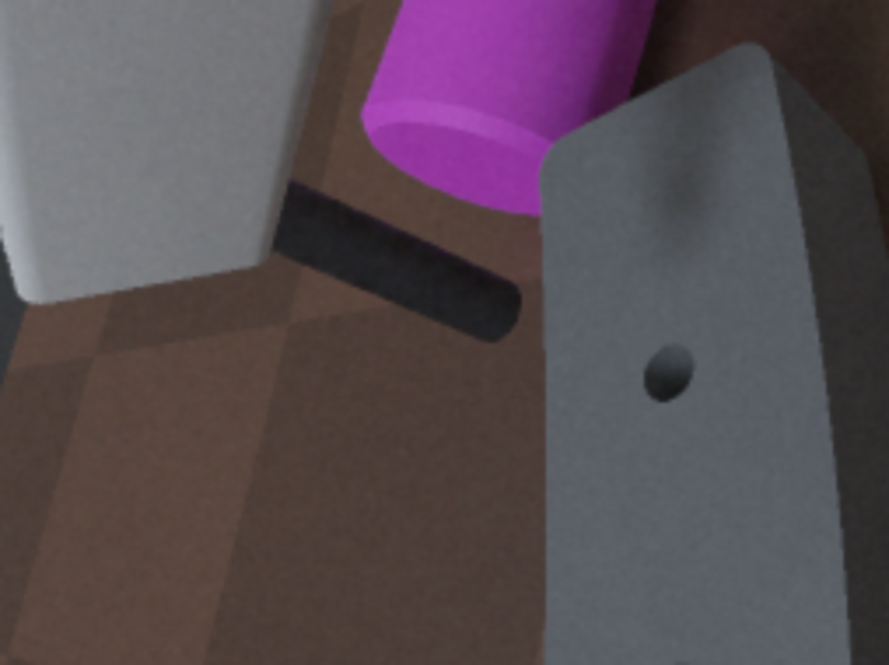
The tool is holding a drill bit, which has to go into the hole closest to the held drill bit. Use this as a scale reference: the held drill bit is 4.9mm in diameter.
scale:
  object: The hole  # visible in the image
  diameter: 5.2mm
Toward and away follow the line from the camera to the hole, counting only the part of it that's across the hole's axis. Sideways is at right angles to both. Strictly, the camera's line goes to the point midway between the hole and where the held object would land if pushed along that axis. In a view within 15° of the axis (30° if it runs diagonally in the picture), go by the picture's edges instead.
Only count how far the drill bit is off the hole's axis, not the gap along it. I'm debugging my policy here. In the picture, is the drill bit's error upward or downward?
Downward
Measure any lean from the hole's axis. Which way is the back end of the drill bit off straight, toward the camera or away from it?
Away from the camera, by 5°.
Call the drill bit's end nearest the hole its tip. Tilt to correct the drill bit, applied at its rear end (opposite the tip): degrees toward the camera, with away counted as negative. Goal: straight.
5°
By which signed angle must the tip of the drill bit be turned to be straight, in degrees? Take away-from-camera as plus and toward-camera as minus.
+5°
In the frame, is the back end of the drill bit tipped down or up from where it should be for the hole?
down
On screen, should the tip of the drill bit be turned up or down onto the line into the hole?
down
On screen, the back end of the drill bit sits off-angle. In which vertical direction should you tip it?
Up
